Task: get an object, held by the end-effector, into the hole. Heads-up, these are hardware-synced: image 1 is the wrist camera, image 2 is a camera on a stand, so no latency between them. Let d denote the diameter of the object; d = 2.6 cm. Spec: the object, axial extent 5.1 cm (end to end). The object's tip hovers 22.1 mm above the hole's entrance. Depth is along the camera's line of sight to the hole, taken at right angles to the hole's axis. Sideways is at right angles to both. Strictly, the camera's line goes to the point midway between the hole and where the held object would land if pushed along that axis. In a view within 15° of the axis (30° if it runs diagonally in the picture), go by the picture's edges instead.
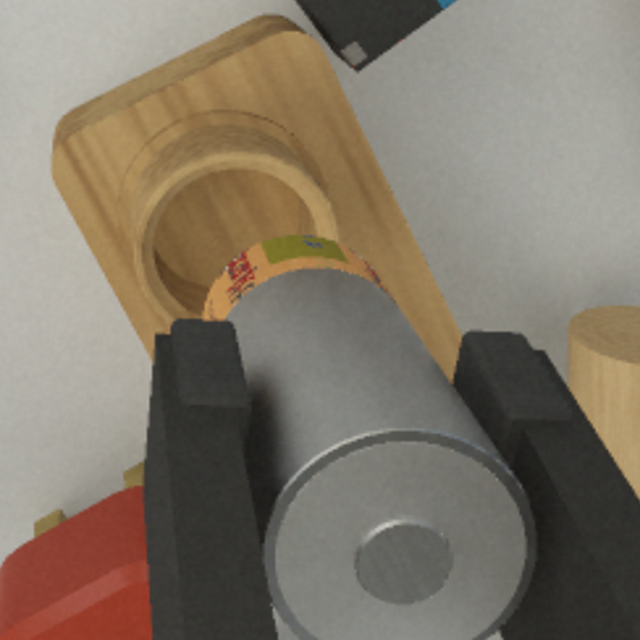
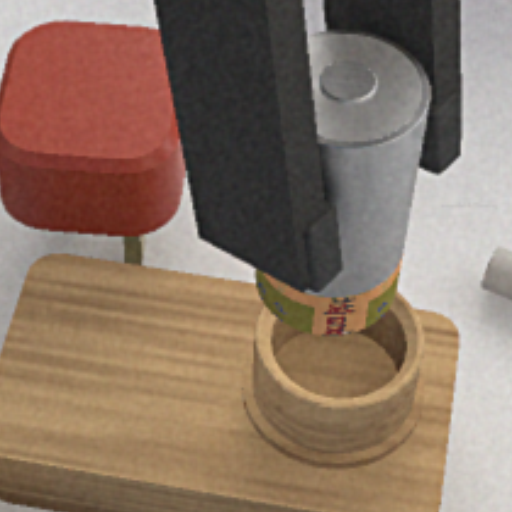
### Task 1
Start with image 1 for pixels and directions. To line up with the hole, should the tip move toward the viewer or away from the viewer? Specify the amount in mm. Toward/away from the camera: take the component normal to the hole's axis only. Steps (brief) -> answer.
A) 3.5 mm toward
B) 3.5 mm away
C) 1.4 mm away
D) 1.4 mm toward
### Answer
Image 1: tip at (295, 321), hole at (237, 251)
Image 2: tip at (326, 278), hole at (339, 335)
Let g be the gap along the axis, d the offset away from image 1's camera, and s the offset to the right in image 1
s ≈ 3.9 mm
In image 1 it looks 11.7 mm out along the axis: 0.39 g + 0.92 d - 0.03 s = 11.7
In image 2 it looks 10.0 mm out along the axis: 0.58 g + 0.09 d - 0.81 s = 10.0
Solving: g = 22.2 mm, d = 3.5 mm
Answer: A
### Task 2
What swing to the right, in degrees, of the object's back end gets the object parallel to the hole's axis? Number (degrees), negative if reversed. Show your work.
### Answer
Tip at (295, 321)
50 mm back along its center line: (400, 555)
If it were straight, that would be at (401, 555)
The difference has a component of 0.5 px to the left
At about 10.74 px/mm, that's 0.5 / 10.74 = 0.0 mm
Its back end leans asin(0.0 / 50) = 0° that way
Answer: 0
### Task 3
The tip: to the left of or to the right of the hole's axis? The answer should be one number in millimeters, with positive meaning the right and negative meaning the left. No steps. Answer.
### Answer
+3.9
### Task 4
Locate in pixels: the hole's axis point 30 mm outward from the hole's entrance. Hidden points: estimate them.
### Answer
(270, 336)
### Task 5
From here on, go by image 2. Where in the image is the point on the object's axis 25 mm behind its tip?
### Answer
(336, 189)
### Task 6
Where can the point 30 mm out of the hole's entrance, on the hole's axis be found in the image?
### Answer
(351, 239)
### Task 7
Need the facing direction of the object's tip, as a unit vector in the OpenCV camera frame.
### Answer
[0.00, 0.60, 0.80]
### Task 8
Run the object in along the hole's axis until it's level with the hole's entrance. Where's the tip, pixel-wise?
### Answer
(318, 347)
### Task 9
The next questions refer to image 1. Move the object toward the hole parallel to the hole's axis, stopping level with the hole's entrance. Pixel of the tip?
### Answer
(267, 260)
